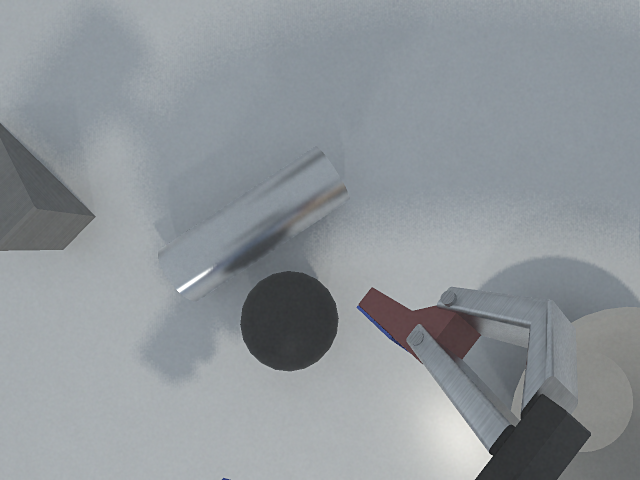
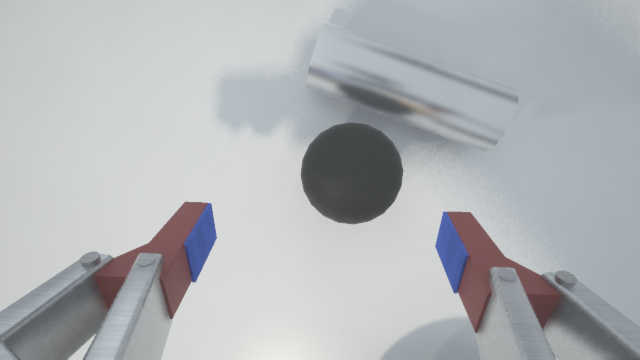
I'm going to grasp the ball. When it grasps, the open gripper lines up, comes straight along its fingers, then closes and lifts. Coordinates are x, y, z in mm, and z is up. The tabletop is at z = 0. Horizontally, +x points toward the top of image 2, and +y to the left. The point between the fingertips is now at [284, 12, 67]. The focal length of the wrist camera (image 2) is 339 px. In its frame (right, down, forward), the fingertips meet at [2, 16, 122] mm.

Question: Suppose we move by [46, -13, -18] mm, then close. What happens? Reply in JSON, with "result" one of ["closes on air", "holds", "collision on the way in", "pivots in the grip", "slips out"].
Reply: {"result": "closes on air"}

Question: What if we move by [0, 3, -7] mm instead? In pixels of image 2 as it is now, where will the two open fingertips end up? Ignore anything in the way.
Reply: [214, 218] and [425, 226]

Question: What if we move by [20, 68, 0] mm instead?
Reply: [32, 166] and [250, 173]
